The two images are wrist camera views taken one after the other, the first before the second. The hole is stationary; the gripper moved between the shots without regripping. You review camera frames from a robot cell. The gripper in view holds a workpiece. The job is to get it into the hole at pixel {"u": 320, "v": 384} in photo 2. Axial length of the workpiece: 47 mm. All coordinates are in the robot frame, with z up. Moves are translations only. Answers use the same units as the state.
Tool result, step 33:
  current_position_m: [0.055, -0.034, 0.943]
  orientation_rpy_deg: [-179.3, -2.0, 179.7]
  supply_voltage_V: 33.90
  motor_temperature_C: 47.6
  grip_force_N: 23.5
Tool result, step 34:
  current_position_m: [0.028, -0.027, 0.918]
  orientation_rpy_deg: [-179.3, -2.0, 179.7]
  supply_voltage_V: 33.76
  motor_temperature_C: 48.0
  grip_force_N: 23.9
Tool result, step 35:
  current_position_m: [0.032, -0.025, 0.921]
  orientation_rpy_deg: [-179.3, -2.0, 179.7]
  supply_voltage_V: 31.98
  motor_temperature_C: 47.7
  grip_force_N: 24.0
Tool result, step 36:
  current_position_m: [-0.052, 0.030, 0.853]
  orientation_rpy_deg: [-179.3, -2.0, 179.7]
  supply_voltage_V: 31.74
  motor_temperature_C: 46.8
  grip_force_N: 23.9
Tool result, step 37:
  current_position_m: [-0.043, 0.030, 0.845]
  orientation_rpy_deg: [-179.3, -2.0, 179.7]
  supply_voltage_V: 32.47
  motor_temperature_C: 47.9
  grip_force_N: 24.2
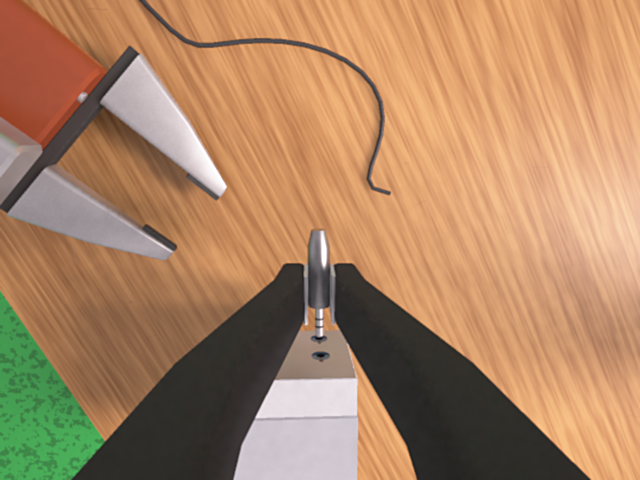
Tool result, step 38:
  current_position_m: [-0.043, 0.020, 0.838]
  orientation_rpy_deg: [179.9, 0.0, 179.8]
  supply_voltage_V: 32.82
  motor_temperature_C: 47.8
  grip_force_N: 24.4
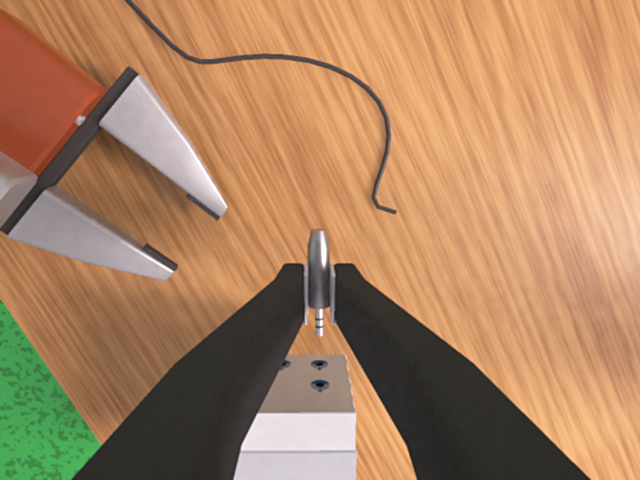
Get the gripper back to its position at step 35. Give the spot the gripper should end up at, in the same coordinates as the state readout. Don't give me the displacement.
[0.032, -0.025, 0.921]

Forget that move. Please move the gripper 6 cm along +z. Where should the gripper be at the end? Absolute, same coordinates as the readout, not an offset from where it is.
[-0.043, 0.020, 0.898]

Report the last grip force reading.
24.4 N
